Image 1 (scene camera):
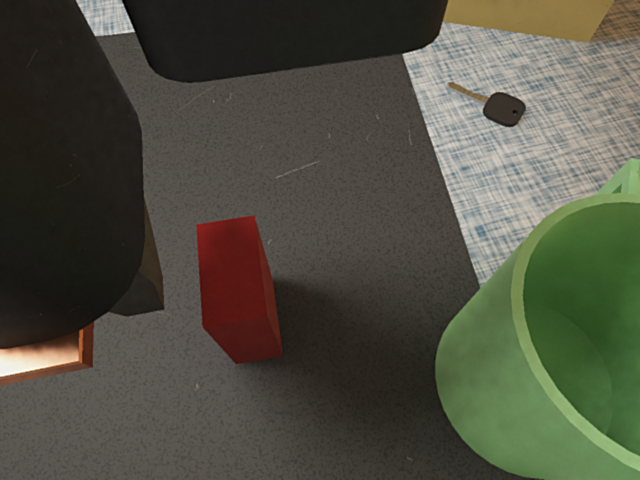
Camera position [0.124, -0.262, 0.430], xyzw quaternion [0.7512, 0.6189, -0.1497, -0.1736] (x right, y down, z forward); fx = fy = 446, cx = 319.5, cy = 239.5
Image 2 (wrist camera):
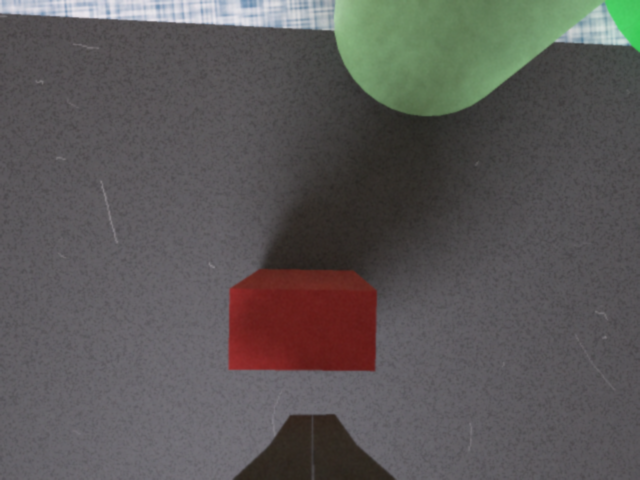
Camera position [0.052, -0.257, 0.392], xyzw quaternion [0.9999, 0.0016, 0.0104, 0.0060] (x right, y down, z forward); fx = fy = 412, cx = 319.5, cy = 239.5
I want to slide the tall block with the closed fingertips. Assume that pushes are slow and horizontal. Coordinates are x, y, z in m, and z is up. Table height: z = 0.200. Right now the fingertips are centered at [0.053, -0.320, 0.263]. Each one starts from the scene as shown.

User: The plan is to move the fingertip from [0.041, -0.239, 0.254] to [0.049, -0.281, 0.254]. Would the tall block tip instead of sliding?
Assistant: Yes.

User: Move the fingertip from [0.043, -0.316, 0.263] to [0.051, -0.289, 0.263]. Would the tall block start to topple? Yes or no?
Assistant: Yes
